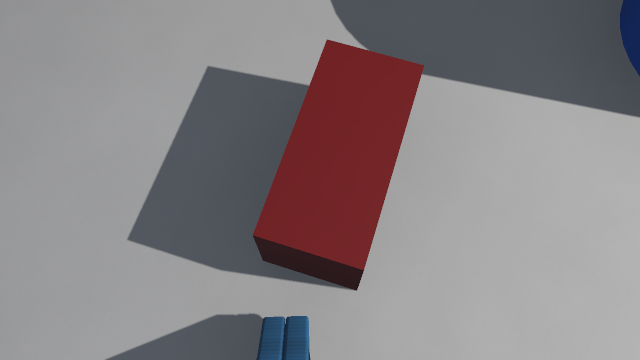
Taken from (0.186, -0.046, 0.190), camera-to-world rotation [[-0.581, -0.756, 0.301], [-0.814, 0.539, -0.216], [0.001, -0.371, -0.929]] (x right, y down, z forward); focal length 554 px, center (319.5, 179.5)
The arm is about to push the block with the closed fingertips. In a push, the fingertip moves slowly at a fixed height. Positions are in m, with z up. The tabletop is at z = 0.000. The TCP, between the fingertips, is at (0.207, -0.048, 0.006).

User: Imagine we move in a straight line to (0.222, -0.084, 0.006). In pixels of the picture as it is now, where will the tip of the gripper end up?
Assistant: (348, 240)

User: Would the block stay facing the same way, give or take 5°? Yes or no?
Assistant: No
